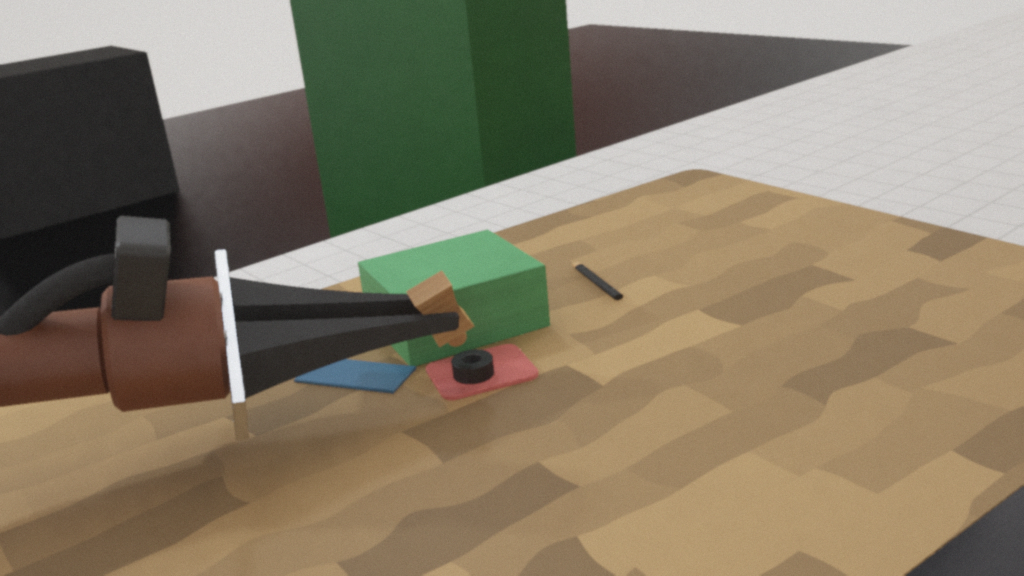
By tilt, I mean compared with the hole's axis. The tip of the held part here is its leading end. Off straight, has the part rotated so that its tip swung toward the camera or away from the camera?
Away from the camera
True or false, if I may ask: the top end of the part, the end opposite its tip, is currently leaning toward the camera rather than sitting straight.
True
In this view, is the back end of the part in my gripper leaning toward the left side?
Yes
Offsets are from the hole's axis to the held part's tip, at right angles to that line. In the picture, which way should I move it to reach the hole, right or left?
right
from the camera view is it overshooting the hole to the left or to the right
to the left
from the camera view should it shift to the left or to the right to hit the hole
to the right
